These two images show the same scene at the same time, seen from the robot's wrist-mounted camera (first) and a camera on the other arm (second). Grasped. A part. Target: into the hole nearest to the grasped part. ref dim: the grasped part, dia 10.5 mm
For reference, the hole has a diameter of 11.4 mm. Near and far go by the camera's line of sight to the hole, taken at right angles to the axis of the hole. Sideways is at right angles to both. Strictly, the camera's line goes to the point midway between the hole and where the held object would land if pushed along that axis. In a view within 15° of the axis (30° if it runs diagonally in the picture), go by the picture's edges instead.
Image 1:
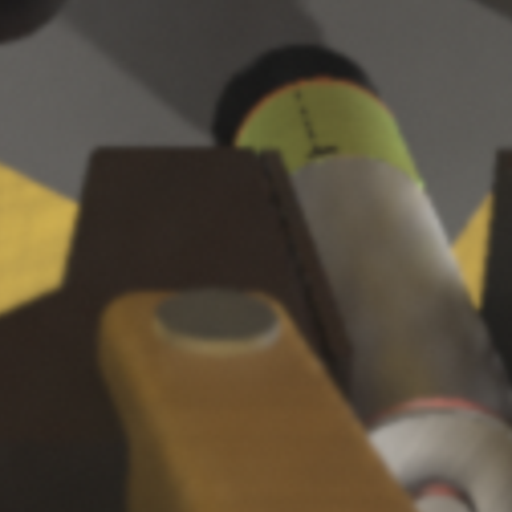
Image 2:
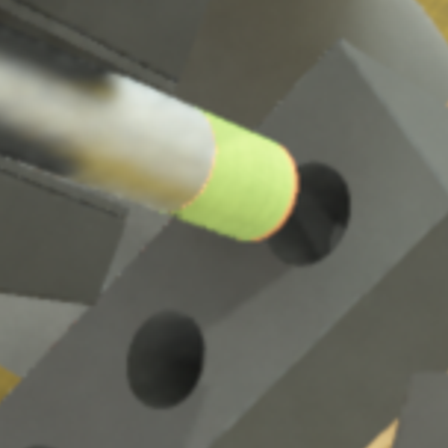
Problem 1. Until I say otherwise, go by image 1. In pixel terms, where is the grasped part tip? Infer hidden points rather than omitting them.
(316, 157)

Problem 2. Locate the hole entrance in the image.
(297, 126)

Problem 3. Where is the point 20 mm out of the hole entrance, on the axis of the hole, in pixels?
(344, 242)

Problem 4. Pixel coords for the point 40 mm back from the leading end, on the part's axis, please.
(417, 466)

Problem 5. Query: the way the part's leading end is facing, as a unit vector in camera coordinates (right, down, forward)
[0.03, -0.42, 0.91]

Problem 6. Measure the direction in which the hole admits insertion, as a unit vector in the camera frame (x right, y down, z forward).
[0.00, -0.42, 0.91]

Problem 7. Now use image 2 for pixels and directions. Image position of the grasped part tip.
(257, 191)

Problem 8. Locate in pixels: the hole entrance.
(306, 214)

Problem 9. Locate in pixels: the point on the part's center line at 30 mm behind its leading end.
(57, 112)

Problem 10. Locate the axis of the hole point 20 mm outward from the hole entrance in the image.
(192, 162)

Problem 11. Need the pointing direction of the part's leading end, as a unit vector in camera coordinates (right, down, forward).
[0.56, 0.08, 0.83]

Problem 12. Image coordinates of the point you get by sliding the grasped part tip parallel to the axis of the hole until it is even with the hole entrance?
(301, 211)

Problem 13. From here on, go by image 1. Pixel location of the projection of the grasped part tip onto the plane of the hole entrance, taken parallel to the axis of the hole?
(299, 114)

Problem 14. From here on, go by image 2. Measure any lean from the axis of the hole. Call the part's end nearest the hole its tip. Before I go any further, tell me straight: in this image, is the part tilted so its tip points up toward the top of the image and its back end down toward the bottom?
Yes
